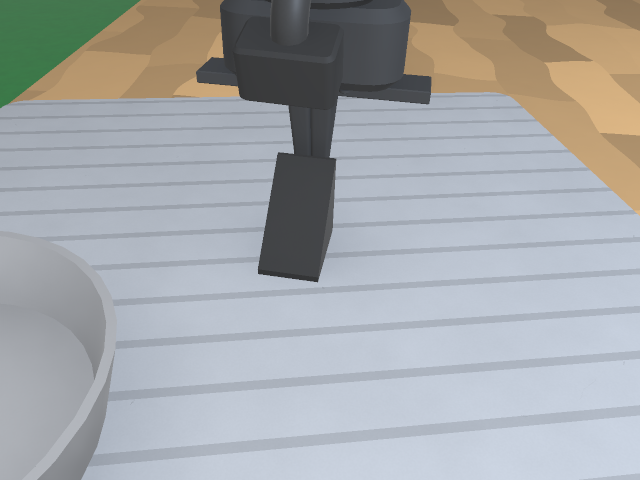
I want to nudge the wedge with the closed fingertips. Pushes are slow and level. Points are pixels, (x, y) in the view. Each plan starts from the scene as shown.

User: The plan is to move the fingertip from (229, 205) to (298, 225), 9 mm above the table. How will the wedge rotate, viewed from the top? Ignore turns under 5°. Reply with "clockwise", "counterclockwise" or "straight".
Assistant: clockwise

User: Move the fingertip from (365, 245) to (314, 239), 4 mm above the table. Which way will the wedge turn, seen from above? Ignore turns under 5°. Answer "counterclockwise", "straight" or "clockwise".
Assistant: straight

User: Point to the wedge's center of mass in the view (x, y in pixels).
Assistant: (300, 219)

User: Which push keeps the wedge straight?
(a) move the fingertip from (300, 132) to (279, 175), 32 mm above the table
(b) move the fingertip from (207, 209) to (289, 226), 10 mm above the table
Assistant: (b)

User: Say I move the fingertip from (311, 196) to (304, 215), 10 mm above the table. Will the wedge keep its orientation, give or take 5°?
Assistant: Yes

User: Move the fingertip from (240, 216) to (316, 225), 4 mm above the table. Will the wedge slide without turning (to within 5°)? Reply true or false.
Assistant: false

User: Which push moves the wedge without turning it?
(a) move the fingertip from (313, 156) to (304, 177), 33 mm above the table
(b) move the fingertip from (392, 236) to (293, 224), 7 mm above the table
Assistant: (a)

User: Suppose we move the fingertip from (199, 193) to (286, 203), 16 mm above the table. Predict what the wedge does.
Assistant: It slides, and turns clockwise by about 20° (seen from above).

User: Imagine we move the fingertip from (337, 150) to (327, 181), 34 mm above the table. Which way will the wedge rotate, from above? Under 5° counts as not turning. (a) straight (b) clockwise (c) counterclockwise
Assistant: b
